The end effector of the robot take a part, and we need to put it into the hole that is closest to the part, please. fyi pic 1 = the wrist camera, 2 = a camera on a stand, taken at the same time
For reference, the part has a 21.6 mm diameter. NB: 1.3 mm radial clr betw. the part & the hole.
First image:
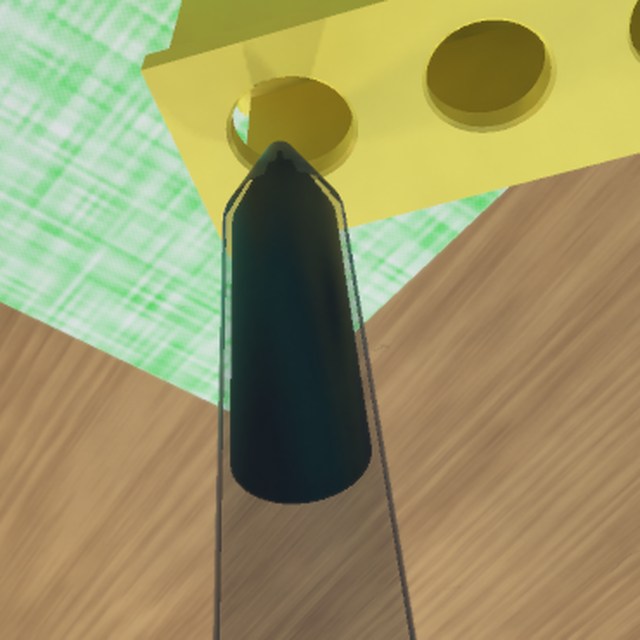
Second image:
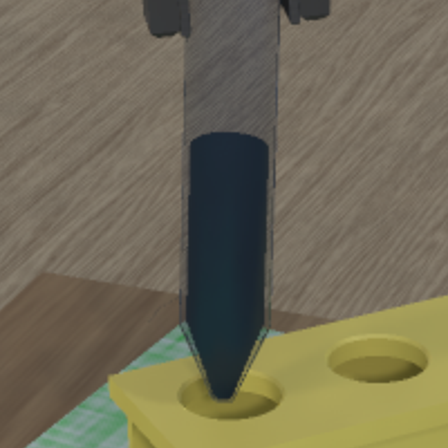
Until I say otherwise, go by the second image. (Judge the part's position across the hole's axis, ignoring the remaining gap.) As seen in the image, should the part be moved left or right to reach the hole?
Right
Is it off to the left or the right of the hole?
left
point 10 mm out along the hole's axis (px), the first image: [292, 163]
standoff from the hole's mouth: 1.2 mm
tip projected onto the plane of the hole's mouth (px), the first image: [279, 148]
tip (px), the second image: [222, 398]
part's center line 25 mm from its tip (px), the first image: [286, 242]
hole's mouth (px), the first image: [292, 131]
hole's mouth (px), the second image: [231, 393]
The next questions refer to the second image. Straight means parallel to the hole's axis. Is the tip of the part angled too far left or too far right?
Too far left
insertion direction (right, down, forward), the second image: [0.06, 0.96, 0.27]
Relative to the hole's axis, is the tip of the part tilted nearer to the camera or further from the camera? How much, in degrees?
1 degree nearer
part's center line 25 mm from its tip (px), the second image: [225, 302]
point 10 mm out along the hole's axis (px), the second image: [229, 355]
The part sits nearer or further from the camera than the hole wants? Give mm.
Nearer, 4.4 mm.
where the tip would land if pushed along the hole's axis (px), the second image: [222, 402]
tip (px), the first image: [279, 152]
